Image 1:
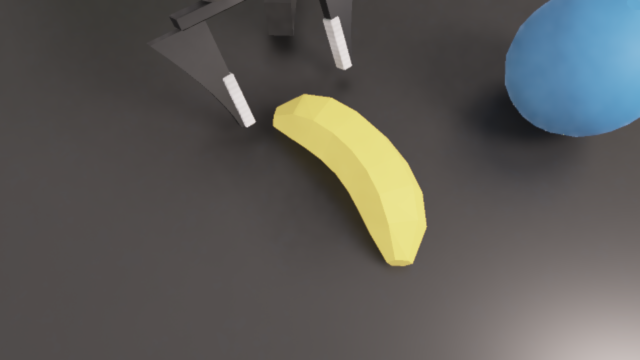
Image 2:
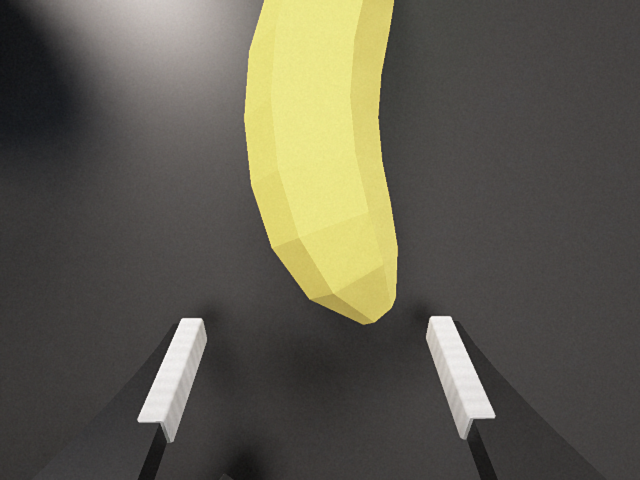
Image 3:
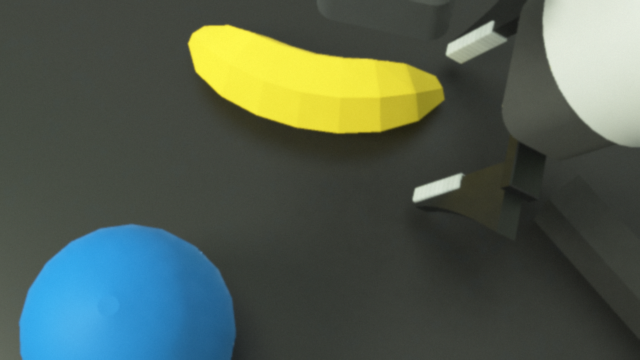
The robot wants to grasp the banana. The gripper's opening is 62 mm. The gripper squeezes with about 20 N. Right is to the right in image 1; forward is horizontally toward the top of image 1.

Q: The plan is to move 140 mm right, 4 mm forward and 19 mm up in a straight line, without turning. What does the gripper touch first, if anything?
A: The banana
